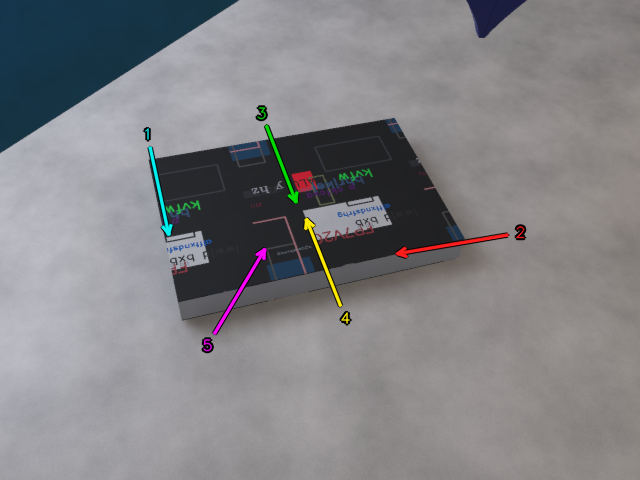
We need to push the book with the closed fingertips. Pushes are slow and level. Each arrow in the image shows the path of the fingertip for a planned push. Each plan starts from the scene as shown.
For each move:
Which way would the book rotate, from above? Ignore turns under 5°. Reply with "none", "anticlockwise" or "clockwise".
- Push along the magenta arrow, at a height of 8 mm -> clockwise
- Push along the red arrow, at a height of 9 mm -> clockwise
